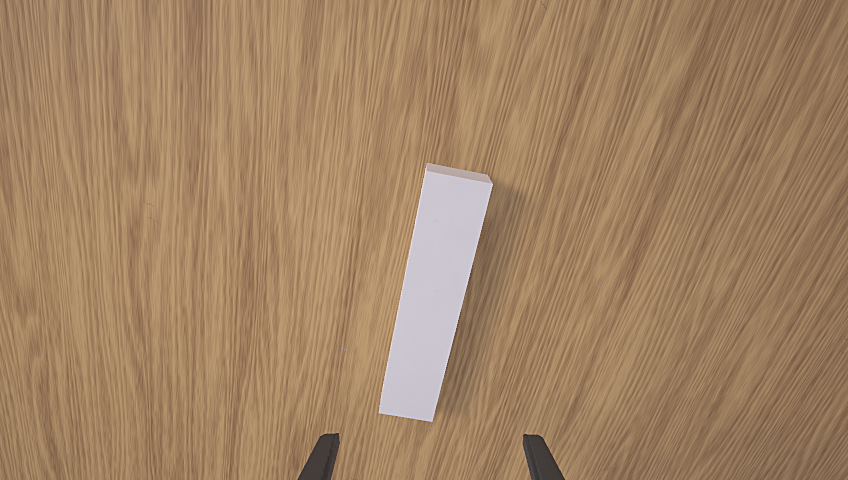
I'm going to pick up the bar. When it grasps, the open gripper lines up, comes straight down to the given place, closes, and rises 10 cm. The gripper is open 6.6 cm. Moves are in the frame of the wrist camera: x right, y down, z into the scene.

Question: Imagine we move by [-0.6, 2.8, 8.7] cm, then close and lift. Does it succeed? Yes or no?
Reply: No
